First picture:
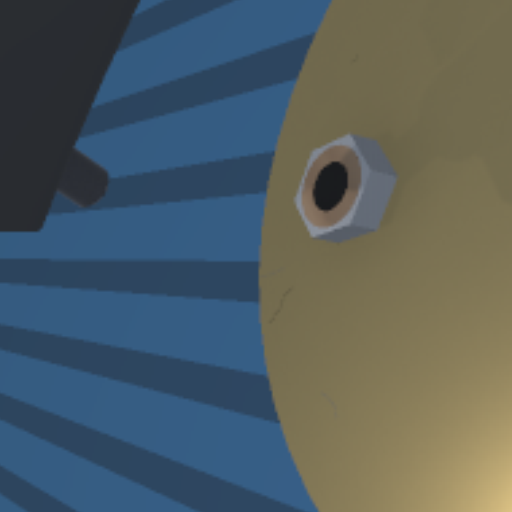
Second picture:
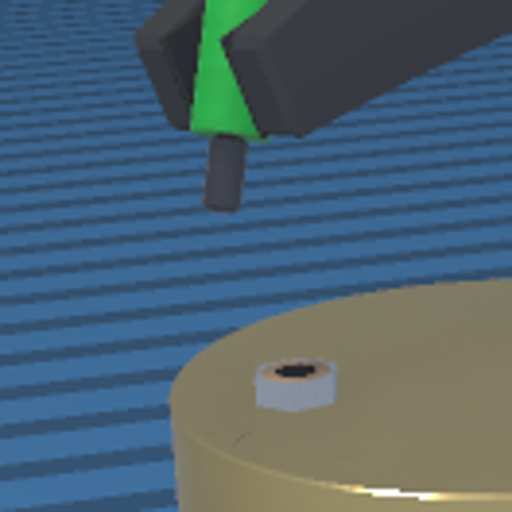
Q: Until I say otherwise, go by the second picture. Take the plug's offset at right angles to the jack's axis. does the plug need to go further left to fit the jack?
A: no

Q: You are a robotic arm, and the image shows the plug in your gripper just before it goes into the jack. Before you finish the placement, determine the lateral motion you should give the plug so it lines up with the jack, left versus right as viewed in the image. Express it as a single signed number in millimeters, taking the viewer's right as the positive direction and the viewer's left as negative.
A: +9.3 mm

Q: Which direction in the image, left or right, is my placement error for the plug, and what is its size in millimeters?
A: Left, 9.3 mm

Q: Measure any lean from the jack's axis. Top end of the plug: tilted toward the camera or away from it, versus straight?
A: Away

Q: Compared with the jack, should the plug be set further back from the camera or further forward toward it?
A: Further back

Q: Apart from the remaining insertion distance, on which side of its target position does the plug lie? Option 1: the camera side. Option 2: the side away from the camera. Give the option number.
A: 1

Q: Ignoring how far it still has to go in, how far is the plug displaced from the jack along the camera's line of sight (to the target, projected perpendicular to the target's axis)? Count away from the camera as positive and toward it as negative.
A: -6.2 mm

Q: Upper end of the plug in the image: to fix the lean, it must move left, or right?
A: left
